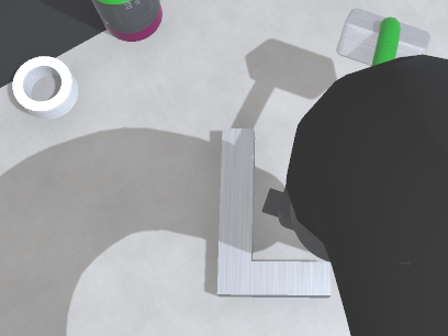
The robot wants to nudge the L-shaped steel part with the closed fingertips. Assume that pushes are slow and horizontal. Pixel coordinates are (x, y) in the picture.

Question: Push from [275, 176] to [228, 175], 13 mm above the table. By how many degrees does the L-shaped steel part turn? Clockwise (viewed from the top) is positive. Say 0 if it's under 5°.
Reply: -18
